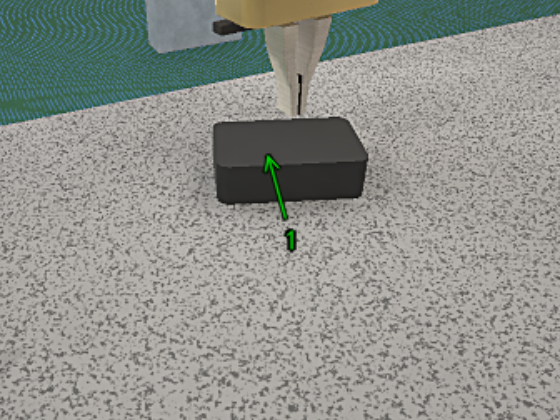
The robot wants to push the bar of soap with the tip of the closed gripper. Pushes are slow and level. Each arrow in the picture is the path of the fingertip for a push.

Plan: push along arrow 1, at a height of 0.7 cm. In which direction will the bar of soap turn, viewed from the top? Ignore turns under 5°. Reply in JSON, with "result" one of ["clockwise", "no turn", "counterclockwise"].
{"result": "clockwise"}
